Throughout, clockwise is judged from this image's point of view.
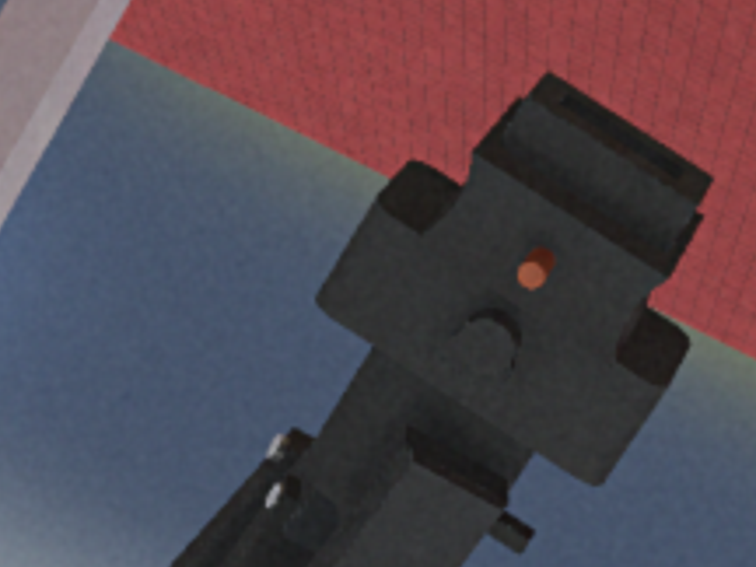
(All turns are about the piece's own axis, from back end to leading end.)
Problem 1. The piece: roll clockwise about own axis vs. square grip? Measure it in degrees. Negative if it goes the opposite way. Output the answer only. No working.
19
